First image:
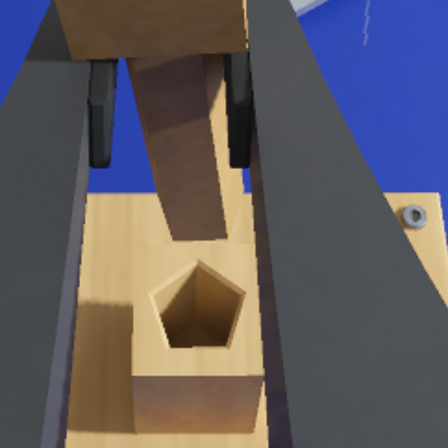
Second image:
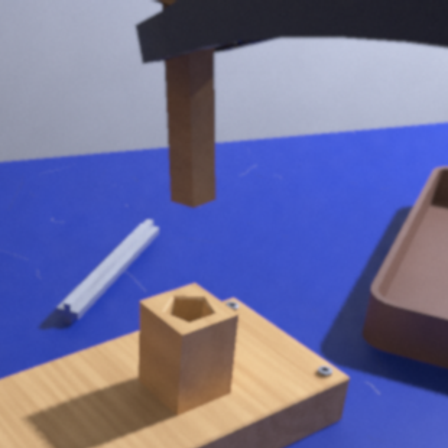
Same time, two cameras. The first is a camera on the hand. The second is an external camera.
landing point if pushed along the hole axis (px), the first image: (195, 303)
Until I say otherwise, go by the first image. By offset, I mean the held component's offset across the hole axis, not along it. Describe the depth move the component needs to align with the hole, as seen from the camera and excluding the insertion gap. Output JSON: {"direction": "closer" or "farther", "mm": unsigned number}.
{"direction": "closer", "mm": 0.6}
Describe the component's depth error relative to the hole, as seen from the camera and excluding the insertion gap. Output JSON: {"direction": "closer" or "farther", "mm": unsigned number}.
{"direction": "farther", "mm": 0.6}
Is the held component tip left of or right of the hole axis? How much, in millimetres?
left, 0.4 mm
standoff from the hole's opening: 32.8 mm
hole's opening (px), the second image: (188, 307)
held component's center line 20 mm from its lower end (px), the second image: (191, 121)
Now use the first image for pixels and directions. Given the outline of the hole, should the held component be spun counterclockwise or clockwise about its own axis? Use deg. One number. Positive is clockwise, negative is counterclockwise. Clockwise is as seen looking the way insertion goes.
-0.4
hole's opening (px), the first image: (197, 307)
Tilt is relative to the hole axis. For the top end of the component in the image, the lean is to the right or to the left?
left
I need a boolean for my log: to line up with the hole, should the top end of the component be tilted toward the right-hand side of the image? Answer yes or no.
yes
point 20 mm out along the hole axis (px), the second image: (192, 242)
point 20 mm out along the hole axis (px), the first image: (200, 251)
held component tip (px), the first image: (200, 205)
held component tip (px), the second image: (193, 197)
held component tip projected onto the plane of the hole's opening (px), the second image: (186, 306)
